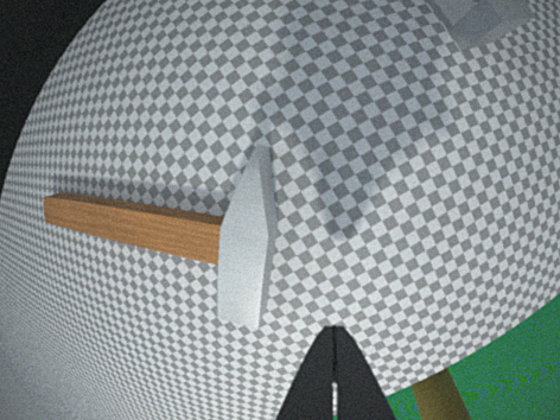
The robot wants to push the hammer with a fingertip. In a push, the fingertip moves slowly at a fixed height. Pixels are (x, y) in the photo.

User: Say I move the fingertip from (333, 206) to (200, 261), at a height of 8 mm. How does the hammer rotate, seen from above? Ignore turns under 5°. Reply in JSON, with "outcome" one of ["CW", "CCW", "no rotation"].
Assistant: {"outcome": "no rotation"}
